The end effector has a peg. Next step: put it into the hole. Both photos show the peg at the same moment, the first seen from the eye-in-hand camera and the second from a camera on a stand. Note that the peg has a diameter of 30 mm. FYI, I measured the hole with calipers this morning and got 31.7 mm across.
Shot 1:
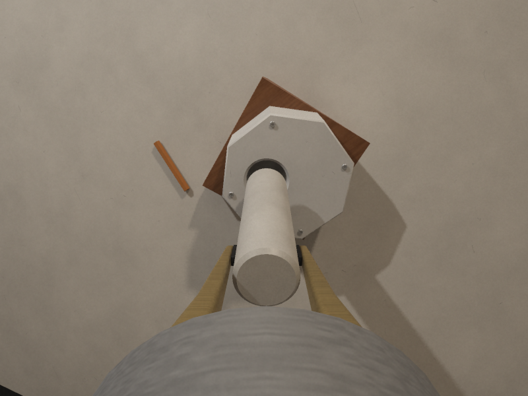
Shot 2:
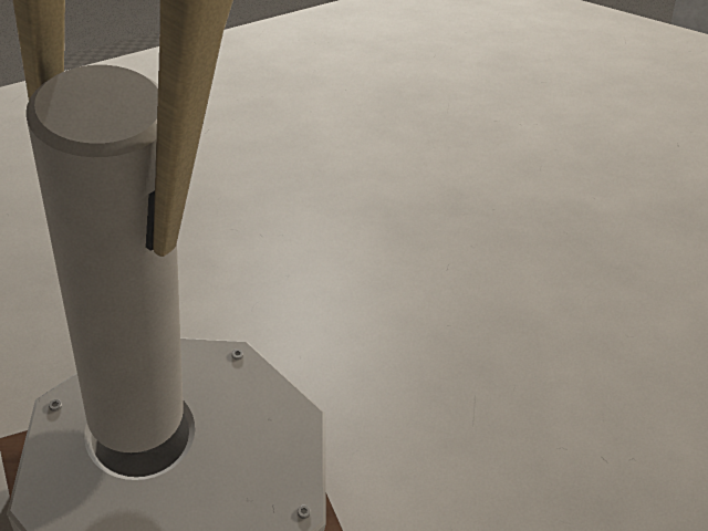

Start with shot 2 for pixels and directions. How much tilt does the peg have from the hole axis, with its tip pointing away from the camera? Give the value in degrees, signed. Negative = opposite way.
0

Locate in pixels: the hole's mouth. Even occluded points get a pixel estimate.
(140, 430)

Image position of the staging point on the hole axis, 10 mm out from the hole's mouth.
(138, 414)

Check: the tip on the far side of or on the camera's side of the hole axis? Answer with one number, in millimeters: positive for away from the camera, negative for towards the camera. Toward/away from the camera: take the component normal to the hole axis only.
-1

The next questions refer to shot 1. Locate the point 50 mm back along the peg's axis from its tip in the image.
(266, 212)

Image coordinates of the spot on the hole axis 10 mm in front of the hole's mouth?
(266, 184)

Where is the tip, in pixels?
(266, 186)

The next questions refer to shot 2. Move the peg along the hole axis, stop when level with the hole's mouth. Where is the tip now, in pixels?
(137, 432)

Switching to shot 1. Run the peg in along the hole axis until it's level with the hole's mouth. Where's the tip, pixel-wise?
(266, 181)

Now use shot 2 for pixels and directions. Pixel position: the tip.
(135, 413)

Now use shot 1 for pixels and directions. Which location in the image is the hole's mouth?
(266, 180)

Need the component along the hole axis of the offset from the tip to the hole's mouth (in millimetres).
12 mm
